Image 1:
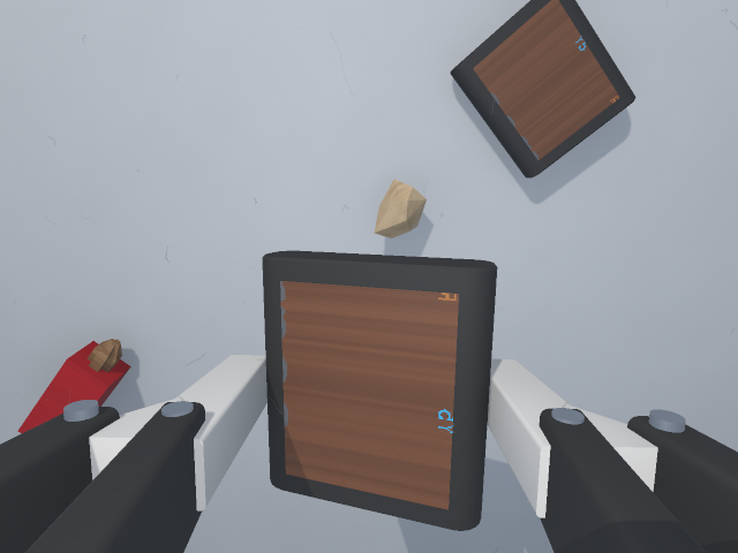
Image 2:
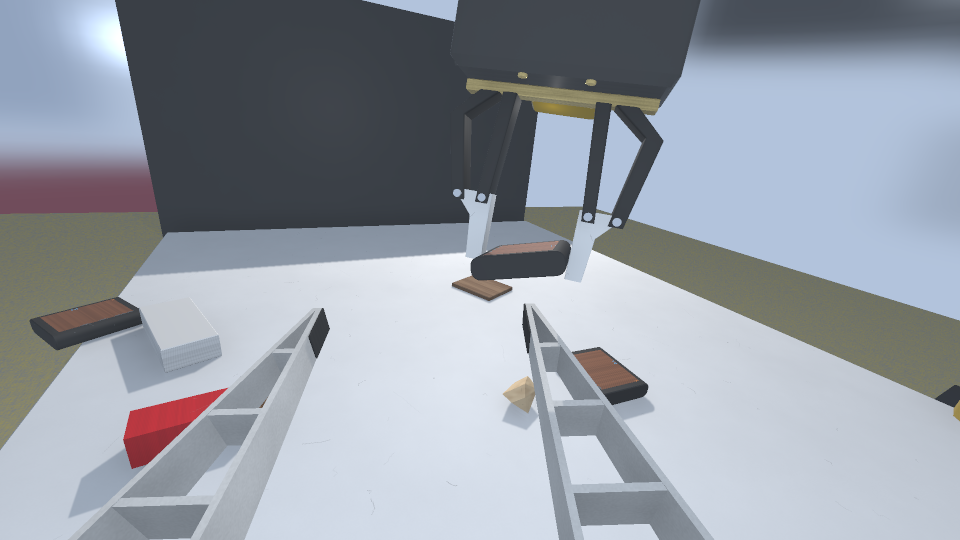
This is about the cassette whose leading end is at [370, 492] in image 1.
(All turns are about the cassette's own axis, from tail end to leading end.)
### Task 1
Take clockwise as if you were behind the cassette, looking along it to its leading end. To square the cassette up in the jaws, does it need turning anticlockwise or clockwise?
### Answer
anticlockwise
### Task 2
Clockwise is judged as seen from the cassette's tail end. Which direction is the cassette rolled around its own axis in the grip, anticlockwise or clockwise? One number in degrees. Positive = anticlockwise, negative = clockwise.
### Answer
-17
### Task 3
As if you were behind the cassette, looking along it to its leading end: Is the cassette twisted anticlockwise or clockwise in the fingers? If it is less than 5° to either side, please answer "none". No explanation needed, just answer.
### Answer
clockwise
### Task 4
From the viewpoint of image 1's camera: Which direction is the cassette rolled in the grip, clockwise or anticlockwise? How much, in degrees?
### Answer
17° clockwise
